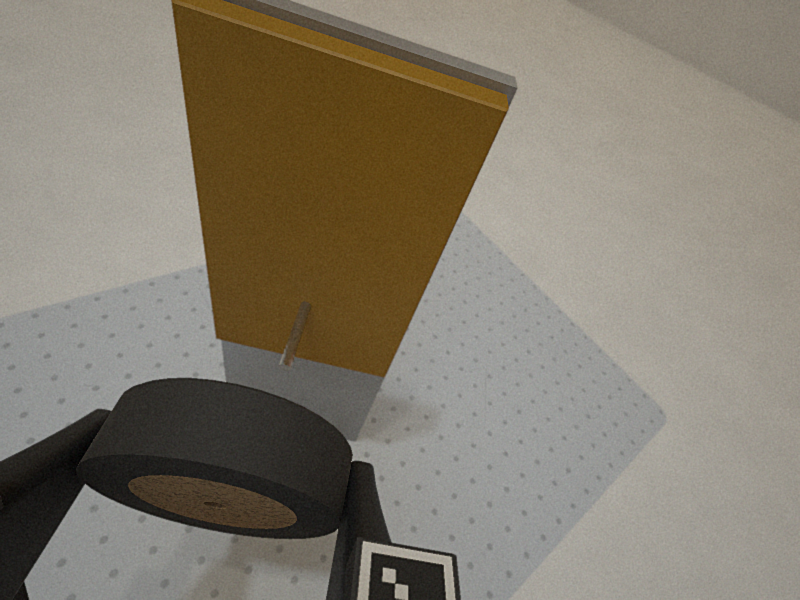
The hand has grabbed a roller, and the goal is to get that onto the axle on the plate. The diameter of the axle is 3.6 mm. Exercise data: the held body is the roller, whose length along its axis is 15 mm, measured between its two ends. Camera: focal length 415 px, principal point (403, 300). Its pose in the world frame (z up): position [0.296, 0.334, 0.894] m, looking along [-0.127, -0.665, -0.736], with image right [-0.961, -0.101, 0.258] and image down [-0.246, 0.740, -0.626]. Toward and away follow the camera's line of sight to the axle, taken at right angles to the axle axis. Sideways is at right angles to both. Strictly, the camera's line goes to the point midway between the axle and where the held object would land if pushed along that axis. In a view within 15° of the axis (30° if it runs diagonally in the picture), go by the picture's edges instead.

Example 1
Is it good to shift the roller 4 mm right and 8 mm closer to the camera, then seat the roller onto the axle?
Not yet. That move goes the wrong way. Move the roller 4 mm right and 8 mm farther from the camera. Then slide it straight on.
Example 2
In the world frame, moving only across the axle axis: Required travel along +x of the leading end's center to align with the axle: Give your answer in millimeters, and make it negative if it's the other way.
-3
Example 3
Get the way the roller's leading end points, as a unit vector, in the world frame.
[0.00, -1.00, 0.00]
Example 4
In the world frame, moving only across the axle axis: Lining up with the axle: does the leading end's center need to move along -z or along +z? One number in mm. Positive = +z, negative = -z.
-8
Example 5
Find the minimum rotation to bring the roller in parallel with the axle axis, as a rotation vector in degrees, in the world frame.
[0, 0, 0]
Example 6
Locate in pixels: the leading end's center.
(241, 436)
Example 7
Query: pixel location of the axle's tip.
(284, 367)
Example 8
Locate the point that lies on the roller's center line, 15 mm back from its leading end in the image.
(215, 504)
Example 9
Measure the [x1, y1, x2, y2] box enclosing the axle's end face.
[278, 364, 290, 371]
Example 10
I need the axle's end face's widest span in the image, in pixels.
13 px
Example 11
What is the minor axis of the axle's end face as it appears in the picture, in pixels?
6 px
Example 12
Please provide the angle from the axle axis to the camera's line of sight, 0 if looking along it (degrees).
61°
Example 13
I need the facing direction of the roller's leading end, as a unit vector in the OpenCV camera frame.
[0.10, -0.74, 0.67]
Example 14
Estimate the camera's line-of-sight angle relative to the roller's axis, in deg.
70°
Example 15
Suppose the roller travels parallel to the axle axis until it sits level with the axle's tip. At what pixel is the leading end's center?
(274, 349)
